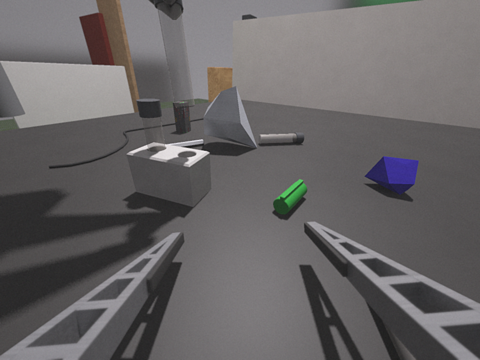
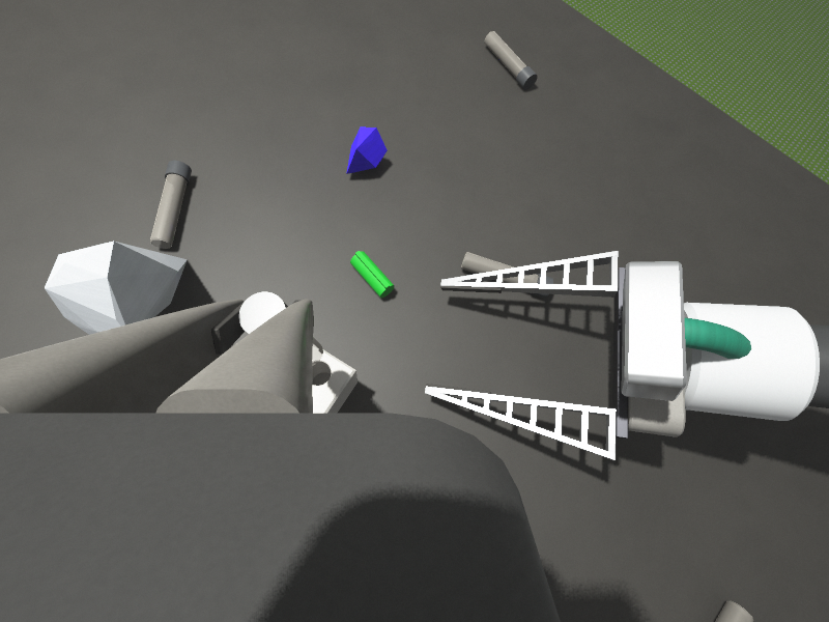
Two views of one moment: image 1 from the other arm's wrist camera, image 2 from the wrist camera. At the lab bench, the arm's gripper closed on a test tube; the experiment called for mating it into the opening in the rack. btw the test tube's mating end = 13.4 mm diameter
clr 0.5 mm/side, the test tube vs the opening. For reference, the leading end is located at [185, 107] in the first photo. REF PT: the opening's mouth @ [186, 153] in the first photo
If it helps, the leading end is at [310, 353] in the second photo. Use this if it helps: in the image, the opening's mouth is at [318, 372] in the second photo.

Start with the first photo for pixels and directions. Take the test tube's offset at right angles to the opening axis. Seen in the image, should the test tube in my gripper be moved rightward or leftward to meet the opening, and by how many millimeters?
Leftward, 2.1 mm

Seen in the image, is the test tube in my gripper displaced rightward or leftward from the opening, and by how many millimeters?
Rightward, 2.1 mm

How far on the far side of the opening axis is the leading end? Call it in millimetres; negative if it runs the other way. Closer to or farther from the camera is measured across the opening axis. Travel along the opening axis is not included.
0.0

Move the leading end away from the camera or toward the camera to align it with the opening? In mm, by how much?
0.0 mm

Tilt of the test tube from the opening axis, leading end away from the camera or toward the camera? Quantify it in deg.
toward, 6°

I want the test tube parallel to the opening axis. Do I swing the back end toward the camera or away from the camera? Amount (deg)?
toward, 6°

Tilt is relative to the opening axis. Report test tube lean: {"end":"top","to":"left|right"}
{"end":"top","to":"left"}

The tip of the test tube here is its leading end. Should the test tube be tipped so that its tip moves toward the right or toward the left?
Its tip should move toward the left.
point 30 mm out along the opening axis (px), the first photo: [182, 114]
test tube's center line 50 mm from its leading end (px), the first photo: [171, 19]
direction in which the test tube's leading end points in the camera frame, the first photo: [0.06, 0.92, 0.40]
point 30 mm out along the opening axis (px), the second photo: [311, 359]
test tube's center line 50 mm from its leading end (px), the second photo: [278, 327]
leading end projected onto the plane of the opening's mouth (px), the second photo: [318, 369]
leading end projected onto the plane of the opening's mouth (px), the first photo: [189, 153]
